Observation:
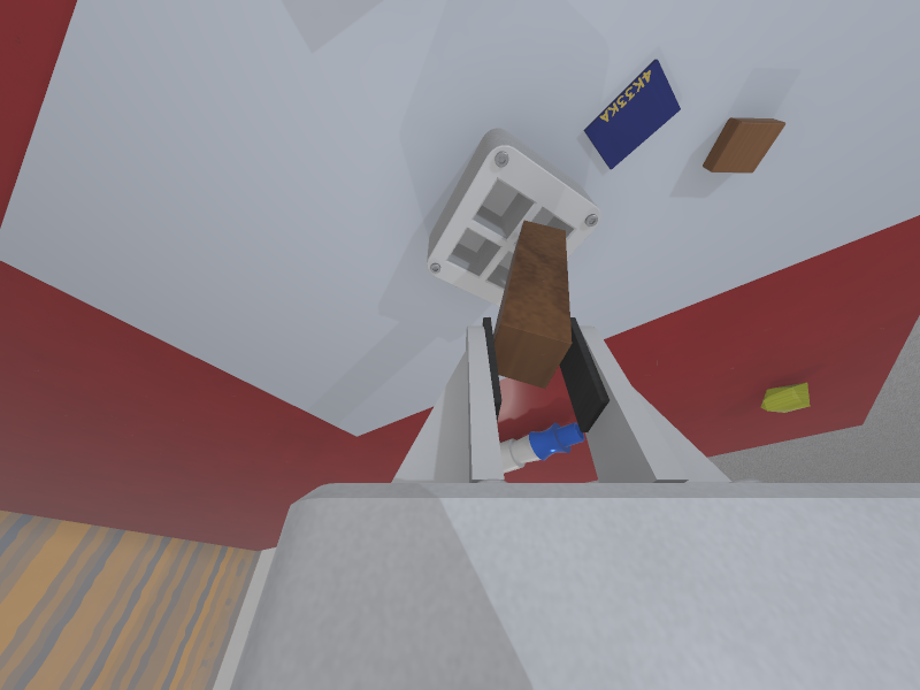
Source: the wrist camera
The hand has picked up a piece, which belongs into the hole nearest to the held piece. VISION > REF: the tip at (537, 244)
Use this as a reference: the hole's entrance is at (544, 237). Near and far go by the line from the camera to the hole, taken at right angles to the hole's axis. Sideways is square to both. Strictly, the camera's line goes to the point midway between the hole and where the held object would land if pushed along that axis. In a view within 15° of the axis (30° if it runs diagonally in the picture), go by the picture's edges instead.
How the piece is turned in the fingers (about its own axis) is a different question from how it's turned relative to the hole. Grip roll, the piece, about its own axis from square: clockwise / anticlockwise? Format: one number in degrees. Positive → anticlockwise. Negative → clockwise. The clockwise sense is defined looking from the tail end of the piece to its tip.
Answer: -9

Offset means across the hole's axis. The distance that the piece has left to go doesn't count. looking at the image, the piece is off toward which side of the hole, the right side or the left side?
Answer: the left side

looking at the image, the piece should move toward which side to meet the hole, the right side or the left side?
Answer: the right side

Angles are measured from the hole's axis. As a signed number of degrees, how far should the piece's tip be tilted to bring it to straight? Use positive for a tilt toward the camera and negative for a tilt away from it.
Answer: +12°

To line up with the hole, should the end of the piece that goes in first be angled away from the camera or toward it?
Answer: toward

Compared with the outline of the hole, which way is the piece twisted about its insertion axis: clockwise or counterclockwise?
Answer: It's twisted counterclockwise.

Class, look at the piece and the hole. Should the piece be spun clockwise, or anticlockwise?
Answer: clockwise
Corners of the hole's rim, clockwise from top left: (542, 209), (574, 229), (545, 262), (515, 244)
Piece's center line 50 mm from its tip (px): (530, 302)
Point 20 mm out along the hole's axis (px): (553, 259)
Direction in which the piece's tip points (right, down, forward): [0.25, -0.64, 0.73]
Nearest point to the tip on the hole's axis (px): (547, 243)
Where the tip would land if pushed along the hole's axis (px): (534, 238)
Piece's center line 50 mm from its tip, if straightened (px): (564, 315)
